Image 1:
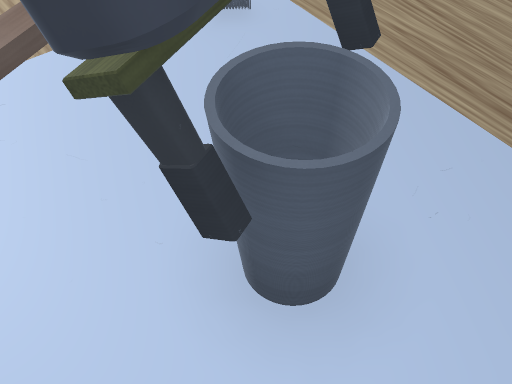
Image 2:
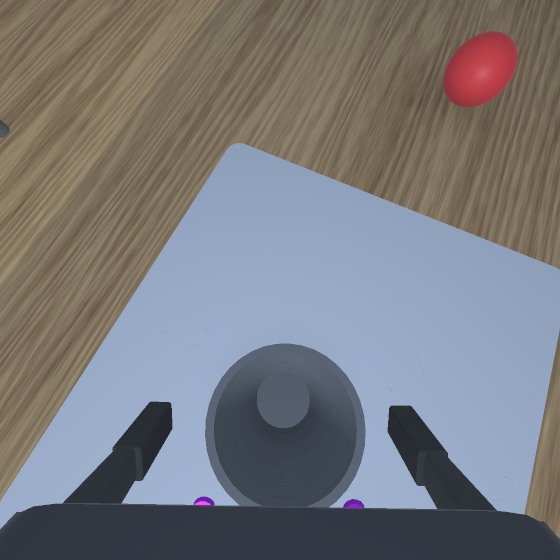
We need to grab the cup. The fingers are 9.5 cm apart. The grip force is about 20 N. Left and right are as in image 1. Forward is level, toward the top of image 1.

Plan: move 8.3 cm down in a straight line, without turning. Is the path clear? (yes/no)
no
